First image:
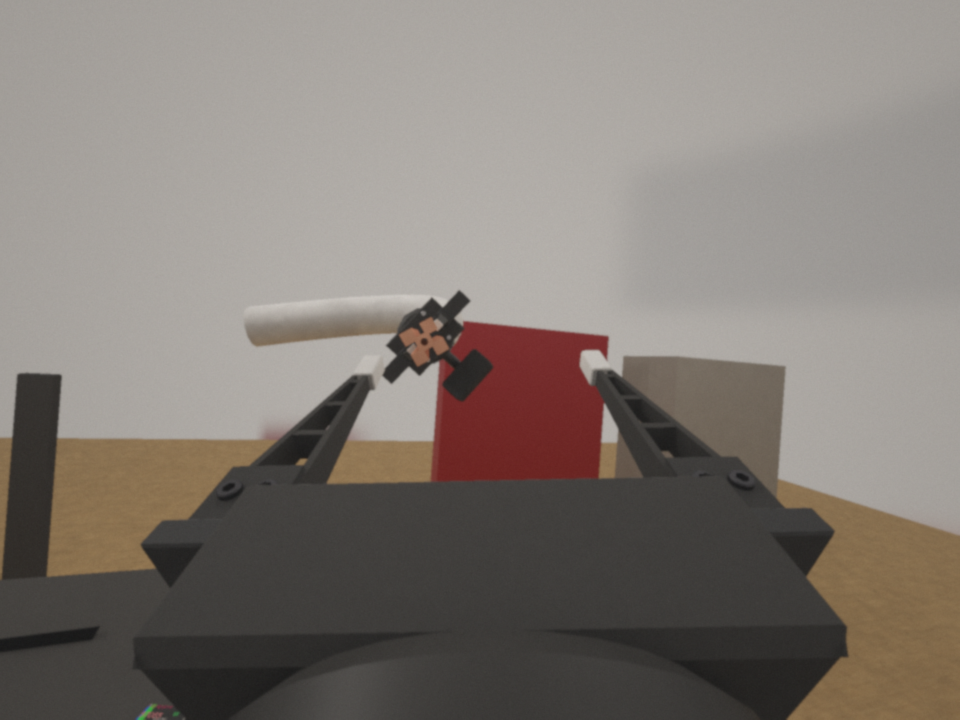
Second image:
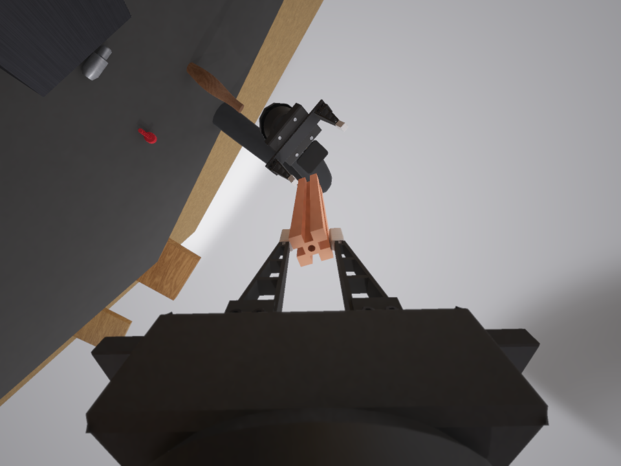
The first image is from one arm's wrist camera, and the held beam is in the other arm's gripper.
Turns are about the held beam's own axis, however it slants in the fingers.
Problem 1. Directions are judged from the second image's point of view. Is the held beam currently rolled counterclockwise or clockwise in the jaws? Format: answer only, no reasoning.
Counterclockwise

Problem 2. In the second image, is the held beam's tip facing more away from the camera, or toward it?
Away

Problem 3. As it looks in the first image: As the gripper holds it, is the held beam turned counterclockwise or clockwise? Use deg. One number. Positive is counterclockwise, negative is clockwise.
-17
